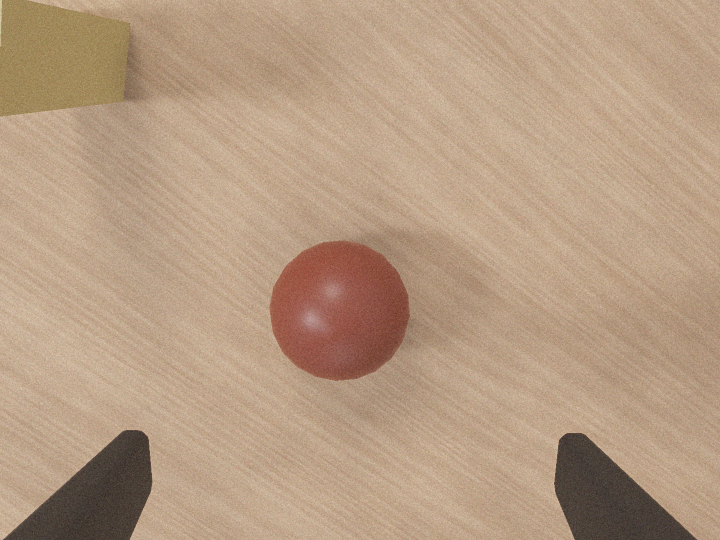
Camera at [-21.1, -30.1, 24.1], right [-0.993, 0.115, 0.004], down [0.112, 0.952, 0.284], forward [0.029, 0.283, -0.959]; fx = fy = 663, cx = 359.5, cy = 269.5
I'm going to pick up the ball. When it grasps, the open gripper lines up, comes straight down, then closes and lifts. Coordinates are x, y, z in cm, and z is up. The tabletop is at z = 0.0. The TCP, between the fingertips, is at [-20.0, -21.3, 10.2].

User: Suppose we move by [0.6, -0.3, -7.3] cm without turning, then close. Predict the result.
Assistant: It's held firmly, and lifts cleanly.

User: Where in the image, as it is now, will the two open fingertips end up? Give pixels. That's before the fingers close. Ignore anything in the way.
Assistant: [196, 335] and [479, 338]

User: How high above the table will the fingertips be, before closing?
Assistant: 2.9 cm
